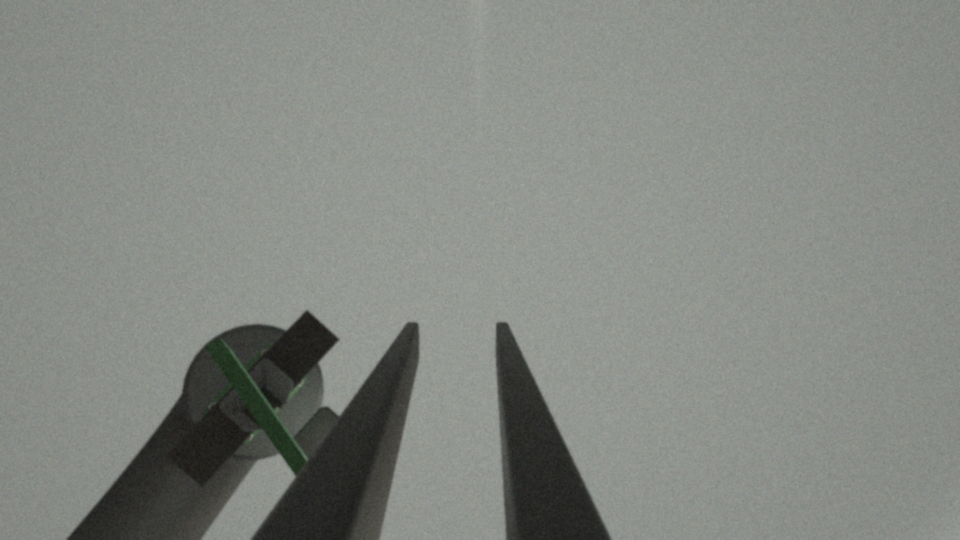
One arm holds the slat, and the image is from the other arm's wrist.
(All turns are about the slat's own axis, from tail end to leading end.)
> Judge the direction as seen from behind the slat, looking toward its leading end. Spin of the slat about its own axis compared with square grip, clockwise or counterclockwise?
counterclockwise
